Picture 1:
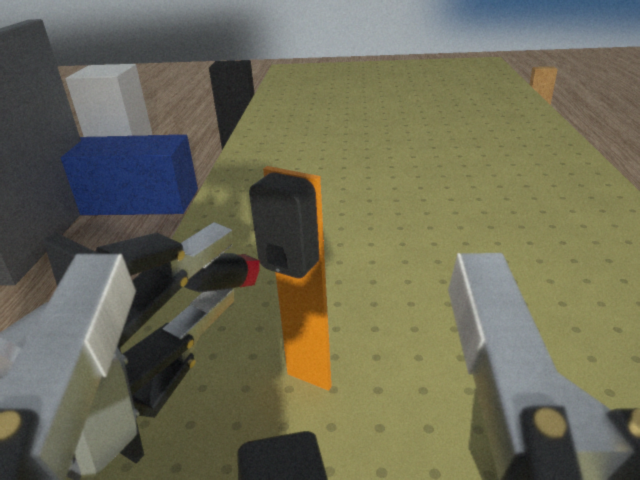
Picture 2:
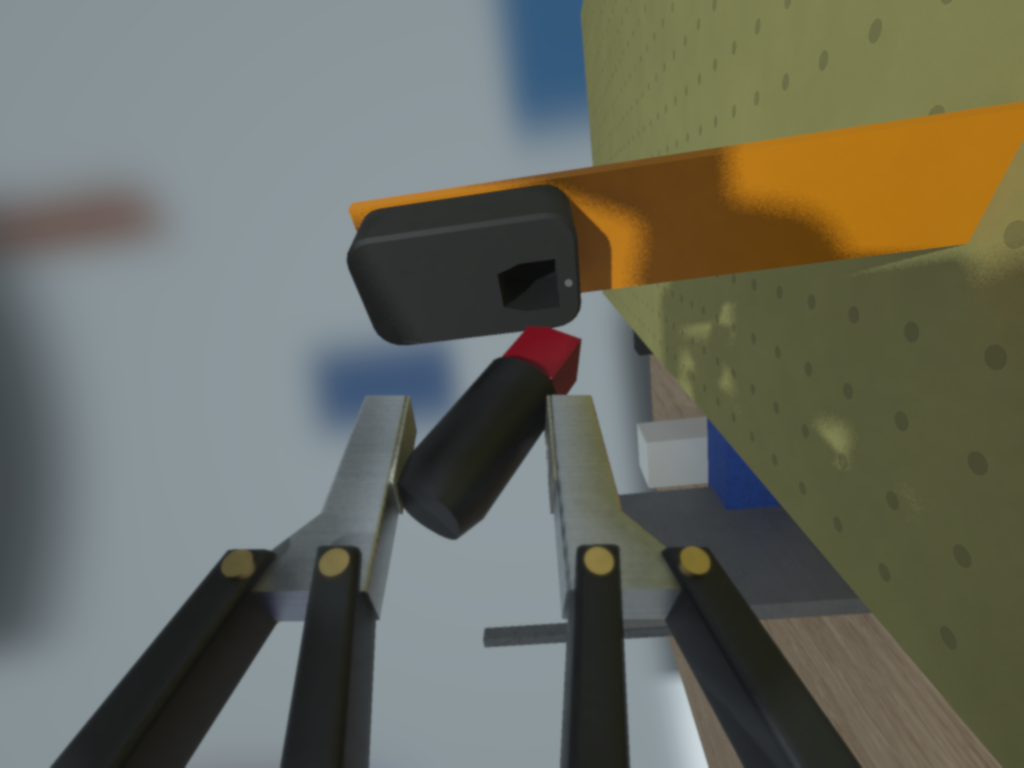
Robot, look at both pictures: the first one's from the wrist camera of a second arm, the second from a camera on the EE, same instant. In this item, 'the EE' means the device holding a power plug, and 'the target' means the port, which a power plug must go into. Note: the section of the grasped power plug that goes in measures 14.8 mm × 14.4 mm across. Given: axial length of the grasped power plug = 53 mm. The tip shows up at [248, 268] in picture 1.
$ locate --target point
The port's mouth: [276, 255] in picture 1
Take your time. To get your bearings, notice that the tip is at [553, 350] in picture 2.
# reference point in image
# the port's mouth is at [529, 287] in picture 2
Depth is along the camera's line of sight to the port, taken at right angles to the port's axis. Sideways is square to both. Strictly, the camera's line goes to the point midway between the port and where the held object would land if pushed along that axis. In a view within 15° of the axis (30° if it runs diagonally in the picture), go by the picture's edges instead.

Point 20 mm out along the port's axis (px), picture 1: [256, 273]
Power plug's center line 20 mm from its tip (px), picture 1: [229, 270]
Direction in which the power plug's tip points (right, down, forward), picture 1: [0.41, 0.00, 0.91]
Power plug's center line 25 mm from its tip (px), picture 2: [503, 414]
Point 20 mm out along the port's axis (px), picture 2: [531, 334]
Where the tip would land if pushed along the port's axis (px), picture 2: [550, 319]
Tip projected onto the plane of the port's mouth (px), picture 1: [261, 257]

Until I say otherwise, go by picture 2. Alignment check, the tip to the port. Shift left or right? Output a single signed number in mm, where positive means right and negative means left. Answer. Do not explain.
-5

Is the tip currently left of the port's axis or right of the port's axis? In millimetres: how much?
Right, 5 mm

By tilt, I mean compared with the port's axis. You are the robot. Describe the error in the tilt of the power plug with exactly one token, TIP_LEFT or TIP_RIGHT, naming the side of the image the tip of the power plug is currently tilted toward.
TIP_RIGHT

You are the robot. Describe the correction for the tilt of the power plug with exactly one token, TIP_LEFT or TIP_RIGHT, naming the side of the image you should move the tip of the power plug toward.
TIP_LEFT

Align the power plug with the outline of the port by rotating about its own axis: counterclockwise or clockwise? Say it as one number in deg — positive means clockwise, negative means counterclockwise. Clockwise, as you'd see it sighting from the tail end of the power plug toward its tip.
-9

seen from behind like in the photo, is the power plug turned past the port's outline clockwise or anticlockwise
clockwise

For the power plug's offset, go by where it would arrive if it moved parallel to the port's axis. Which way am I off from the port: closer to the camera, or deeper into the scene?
Deeper into the scene.

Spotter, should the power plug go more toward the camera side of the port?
Yes

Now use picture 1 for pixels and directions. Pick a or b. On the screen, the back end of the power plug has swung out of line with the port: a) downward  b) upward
b

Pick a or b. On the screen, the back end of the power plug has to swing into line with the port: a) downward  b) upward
a
